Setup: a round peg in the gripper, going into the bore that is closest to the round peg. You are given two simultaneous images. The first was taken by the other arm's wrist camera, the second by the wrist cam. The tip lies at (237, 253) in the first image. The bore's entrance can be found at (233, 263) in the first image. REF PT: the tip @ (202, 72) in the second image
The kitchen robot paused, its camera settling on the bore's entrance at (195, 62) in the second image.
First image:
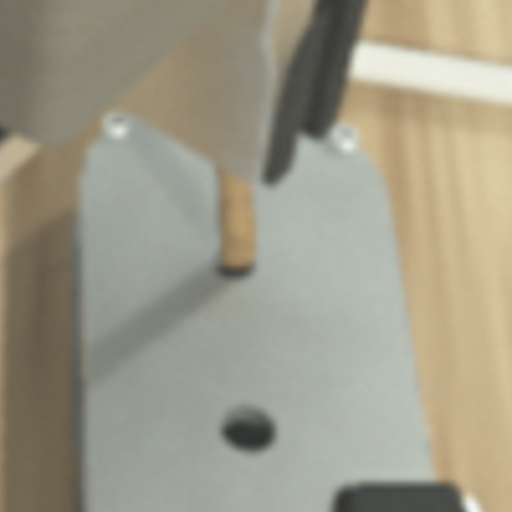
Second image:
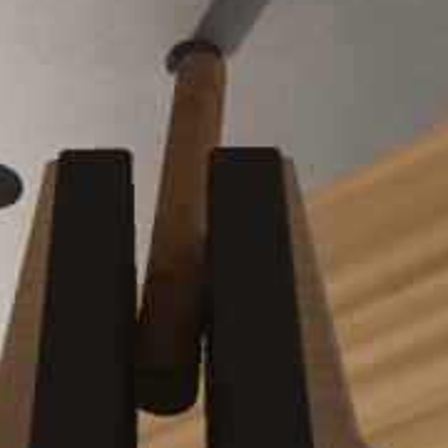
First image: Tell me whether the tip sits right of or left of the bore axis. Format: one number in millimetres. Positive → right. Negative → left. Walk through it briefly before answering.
Tip at (237, 253), bore at (233, 263)
Gap along the axis ≈ 1.6 mm
Pushed straight in, it lands at (236, 261)
Its miss has a component of 1.7 px right
Scale that way ≈ 7.32 px/mm
Offset = 1.7 / 7.32 = 0.2 mm
So: +0.2
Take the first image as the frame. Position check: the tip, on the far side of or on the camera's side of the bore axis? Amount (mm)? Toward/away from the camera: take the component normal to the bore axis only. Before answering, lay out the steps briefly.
The first image: tip at (237, 253), bore at (233, 263)
The second image: tip at (202, 72), bore at (195, 62)
Let g be the gap along the axis, d the offset away from the first image's camera, and s the offset to the right in the first image
s ≈ 0.2 mm
In the first image it looks 1.4 mm out along the axis: 0.67 g + 0.74 d = 1.4
In the second image it looks 1.1 mm out along the axis: 0.66 g - 0.3 d + 0.69 s = 1.1
Solving: g = 1.6 mm, d = 0.4 mm
So: Far side, 0.4 mm
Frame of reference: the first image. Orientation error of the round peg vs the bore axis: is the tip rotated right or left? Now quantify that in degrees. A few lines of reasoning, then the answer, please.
Tip at (237, 253)
10 mm back along its center line: (236, 204)
If it were straight, that would be at (248, 204)
The difference has a component of 11.9 px left
At about 7.53 px/mm, that's 11.9 / 7.53 = 1.6 mm
Its tail end leans asin(1.6 / 10) = 9° that way, so its tip points right
So: Right, 9 degrees
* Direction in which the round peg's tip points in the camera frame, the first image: [0.12, 0.71, 0.69]
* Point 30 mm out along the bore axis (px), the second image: (203, 316)
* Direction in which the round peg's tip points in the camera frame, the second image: [0.05, -0.46, 0.89]
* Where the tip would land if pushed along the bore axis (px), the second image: (201, 61)
